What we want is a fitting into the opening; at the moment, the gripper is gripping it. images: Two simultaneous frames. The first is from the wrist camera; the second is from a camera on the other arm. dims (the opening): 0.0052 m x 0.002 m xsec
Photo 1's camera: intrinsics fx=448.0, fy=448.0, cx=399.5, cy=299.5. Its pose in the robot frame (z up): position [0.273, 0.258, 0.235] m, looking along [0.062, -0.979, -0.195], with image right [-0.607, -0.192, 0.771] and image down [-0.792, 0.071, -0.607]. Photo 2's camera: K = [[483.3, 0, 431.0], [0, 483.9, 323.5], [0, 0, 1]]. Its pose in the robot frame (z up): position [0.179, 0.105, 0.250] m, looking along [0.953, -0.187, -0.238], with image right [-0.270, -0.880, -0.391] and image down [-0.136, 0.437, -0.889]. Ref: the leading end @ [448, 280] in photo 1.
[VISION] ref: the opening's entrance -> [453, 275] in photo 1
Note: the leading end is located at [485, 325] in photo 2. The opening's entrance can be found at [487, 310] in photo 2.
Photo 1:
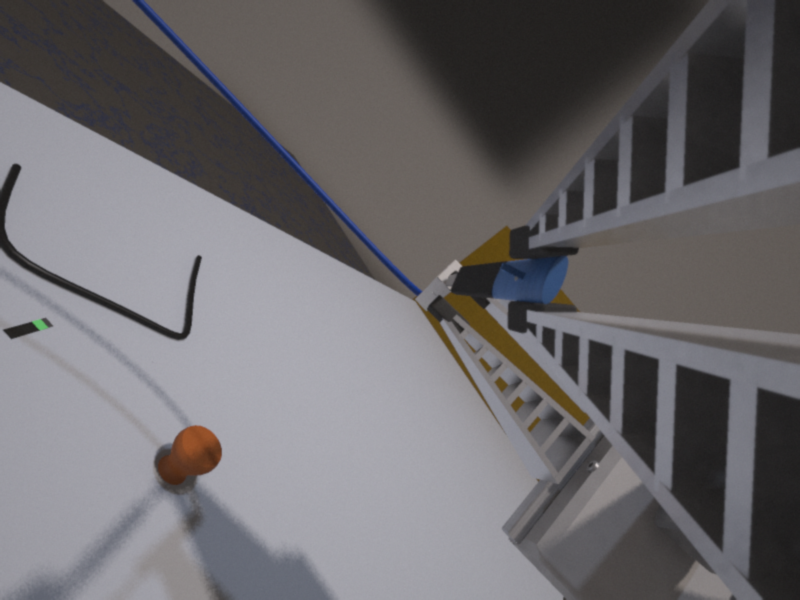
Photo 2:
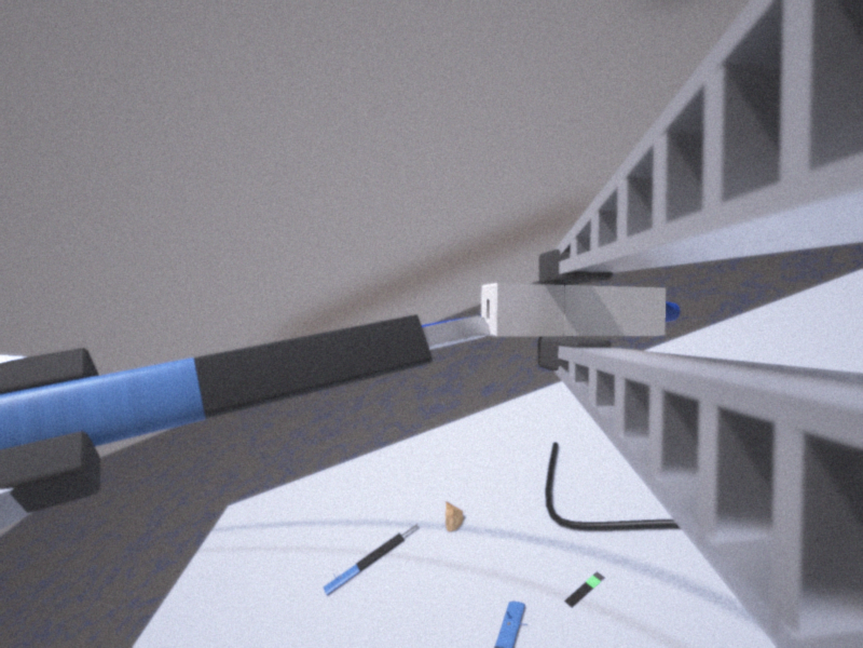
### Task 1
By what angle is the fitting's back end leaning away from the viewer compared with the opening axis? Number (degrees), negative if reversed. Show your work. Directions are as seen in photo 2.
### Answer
If it were straight, the fitting would be seen about 68° from end-on
It's seen about 59° from end-on
Its back end leans 68 - 59 = 9° toward the viewer, so its leading end points away from the viewer
Answer: -9

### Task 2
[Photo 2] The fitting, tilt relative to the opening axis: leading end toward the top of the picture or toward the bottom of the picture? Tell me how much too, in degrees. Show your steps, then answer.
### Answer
Leading end at [485, 325]
50 mm back along its center line: [252, 376]
If it were straight, that would be at [247, 324]
The difference has a component of 48.8 px toward the bottom of the picture
At about 5.33 px/mm, that's 48.8 / 5.33 = 9.2 mm
Its back end leans asin(9.2 / 50) = 11° that way, so its leading end points toward the top of the picture
Answer: 11° up

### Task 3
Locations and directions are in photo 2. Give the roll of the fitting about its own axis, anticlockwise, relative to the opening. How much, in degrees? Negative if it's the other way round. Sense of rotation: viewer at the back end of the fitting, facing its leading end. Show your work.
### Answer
Across its leading end, its midline runs from [482, 317] to [488, 332]
Matched to the opening, that would run from [484, 316] to [487, 333]
So it's rolled about 23° anticlockwise
Answer: 23

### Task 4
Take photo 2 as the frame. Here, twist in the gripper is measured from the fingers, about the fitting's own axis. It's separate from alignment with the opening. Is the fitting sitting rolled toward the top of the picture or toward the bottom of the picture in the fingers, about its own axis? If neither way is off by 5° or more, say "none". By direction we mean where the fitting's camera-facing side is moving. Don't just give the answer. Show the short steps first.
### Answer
Across its leading end, its midline runs from [482, 317] to [488, 332]
Square in the fingers, that would run from [481, 319] to [490, 331]
So it's rolled about 23° toward the bottom of the picture
Answer: Down

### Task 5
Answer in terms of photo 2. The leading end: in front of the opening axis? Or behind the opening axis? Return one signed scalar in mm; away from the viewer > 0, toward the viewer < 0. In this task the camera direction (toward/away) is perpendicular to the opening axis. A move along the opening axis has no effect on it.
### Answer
-0.3

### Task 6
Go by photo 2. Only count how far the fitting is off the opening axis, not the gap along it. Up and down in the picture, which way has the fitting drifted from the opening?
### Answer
Down
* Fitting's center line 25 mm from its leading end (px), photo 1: [466, 280]
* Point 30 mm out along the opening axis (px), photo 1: [477, 252]
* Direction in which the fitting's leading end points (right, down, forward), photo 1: [-0.15, -0.04, 0.99]
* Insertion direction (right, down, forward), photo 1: [-0.17, 0.21, 0.96]
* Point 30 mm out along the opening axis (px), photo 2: [353, 308]
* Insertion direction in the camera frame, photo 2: [0.96, 0.00, 0.27]
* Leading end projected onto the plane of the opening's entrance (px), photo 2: [488, 325]
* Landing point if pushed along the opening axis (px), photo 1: [448, 281]
